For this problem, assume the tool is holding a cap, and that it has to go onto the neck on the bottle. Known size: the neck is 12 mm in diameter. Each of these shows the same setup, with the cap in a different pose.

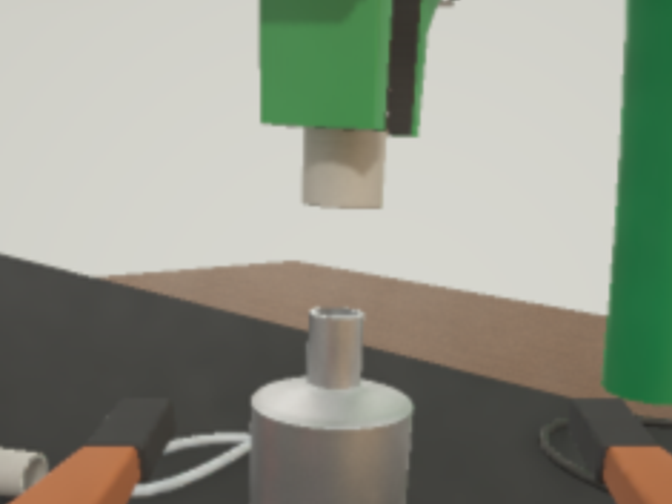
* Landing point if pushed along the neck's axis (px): (336, 312)
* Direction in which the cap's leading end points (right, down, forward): [-0.06, 0.96, 0.26]

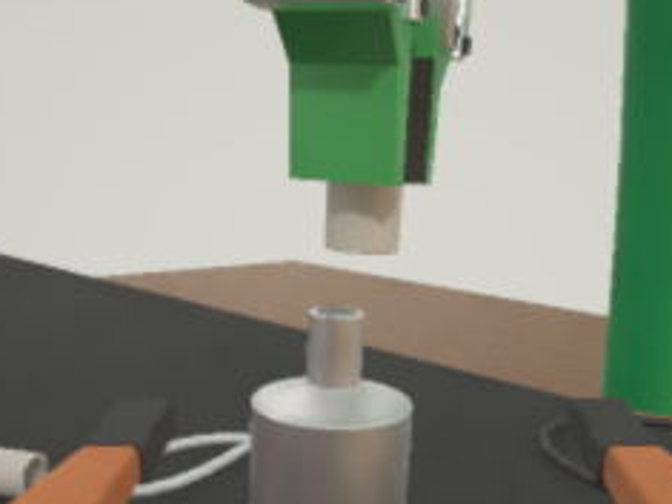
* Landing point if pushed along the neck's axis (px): (358, 304)
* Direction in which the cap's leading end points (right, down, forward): [-0.06, 0.96, 0.26]

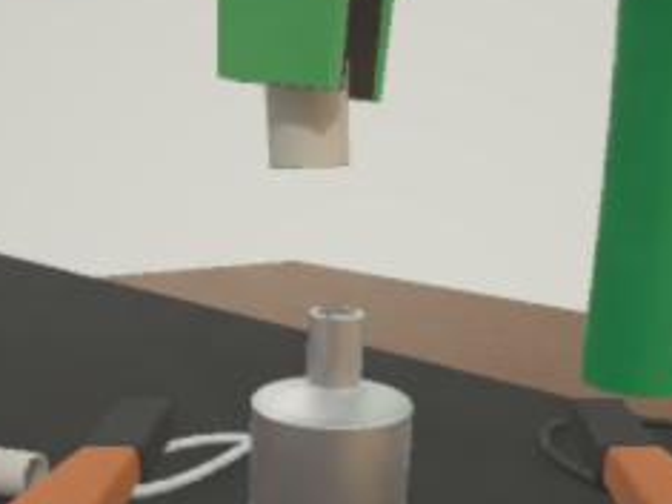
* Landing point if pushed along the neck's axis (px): (305, 307)
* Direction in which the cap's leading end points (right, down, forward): [0.03, 0.96, 0.28]

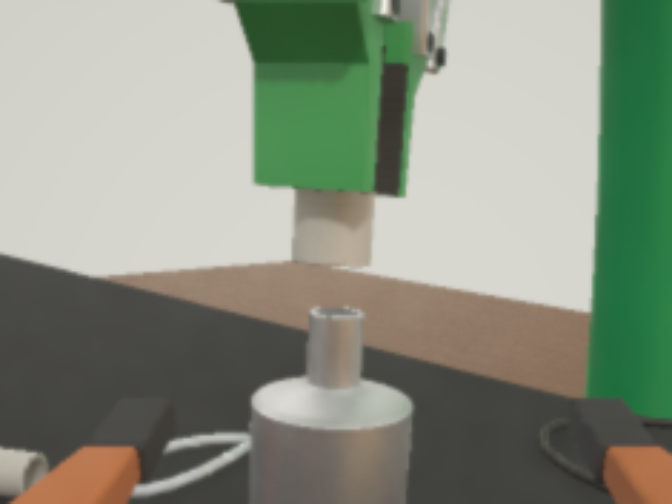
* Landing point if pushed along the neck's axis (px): (329, 311)
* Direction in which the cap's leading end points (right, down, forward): [-0.07, 0.98, 0.21]

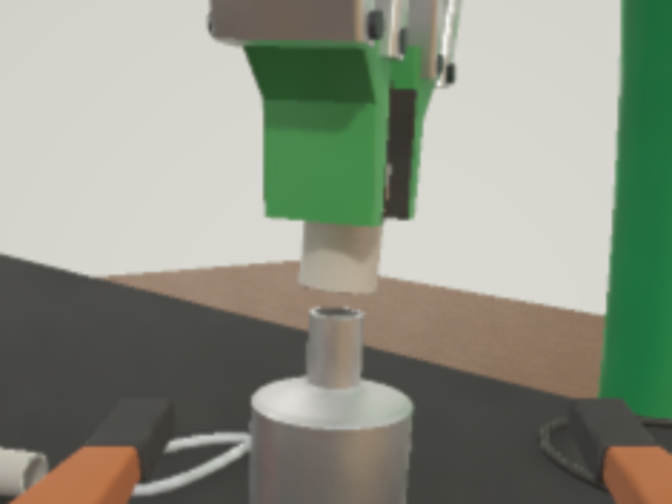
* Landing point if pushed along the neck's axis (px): (336, 310)
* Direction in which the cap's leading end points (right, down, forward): [-0.11, 0.97, 0.23]

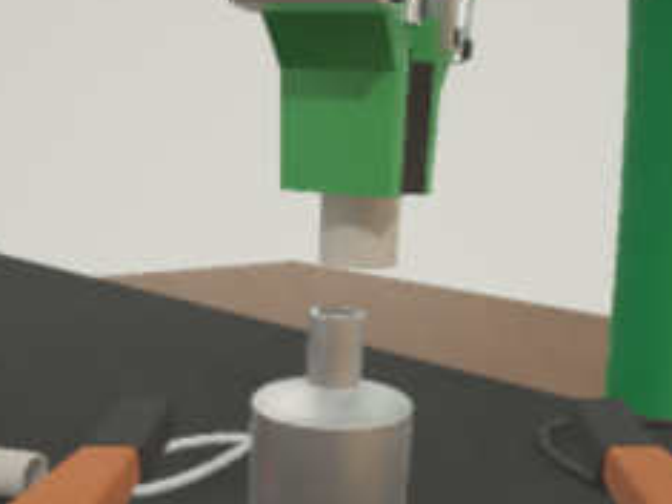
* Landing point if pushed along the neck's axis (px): (354, 311)
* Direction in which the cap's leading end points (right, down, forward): [-0.06, 0.96, 0.26]

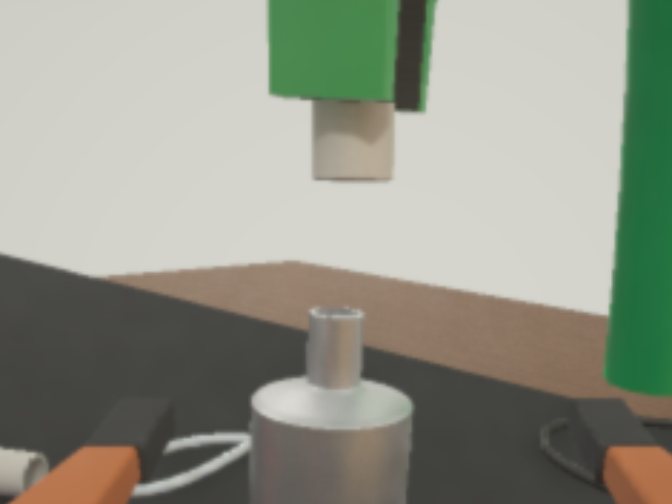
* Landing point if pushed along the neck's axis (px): (346, 312)
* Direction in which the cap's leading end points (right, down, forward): [-0.01, 0.98, 0.22]

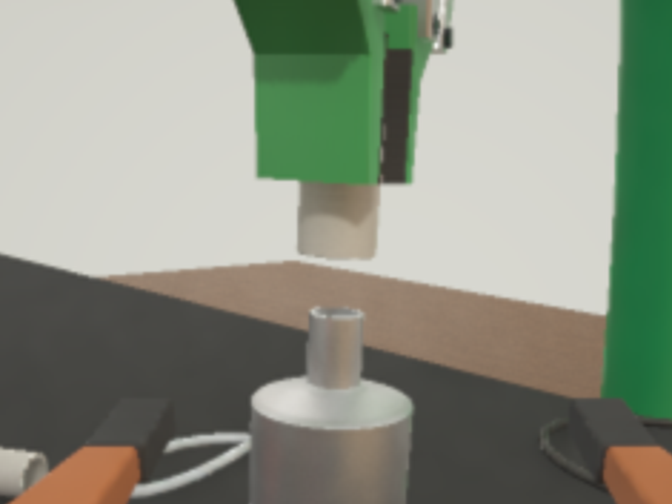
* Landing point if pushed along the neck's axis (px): (333, 311)
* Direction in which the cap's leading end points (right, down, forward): [-0.06, 0.96, 0.26]
